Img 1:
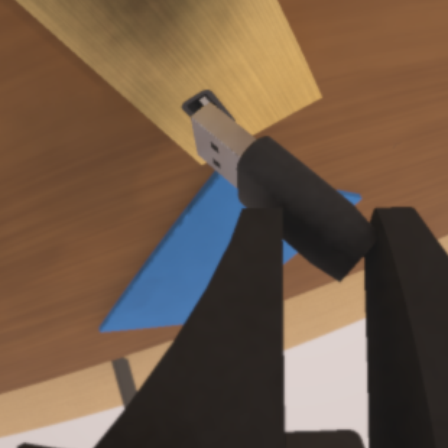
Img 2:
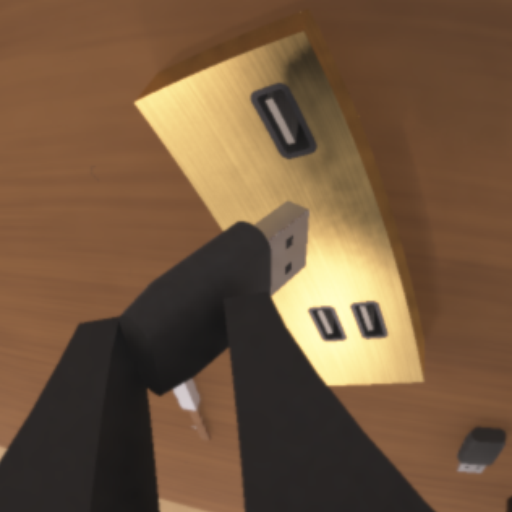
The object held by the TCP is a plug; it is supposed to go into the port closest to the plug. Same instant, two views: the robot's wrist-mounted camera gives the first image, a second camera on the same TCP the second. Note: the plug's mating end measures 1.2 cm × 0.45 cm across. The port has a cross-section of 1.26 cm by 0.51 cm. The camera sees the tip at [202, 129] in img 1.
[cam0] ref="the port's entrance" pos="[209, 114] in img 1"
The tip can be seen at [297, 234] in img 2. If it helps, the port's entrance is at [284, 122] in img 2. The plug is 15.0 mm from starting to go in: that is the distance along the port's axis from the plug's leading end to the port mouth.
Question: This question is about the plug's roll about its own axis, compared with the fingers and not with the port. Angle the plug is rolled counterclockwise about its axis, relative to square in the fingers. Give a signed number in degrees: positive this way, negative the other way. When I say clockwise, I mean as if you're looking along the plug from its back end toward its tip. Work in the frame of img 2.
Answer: -7
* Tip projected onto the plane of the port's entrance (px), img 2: [306, 181]
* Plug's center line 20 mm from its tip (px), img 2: [218, 297]
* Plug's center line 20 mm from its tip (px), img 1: [287, 199]
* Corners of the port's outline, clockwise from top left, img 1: [185, 105], [206, 92], [231, 123], [213, 133]
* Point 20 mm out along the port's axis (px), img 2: [267, 189]
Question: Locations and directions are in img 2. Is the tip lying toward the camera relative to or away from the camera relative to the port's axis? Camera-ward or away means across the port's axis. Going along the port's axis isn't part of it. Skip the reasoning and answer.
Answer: Away
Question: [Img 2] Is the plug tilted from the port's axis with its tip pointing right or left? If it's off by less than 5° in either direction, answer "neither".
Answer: Right
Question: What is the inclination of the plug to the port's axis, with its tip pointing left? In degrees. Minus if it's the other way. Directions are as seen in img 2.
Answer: -28
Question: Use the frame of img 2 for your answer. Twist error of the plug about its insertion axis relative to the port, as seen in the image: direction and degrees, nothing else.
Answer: clockwise 21°
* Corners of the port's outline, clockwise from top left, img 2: [255, 97], [282, 88], [311, 147], [286, 154]
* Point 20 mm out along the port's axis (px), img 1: [236, 184]
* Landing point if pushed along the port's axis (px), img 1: [184, 77]
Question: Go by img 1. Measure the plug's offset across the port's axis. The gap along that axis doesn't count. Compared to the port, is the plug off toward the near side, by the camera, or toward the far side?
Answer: Toward the near side, 13.1 mm.
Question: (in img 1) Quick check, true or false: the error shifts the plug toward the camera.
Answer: True
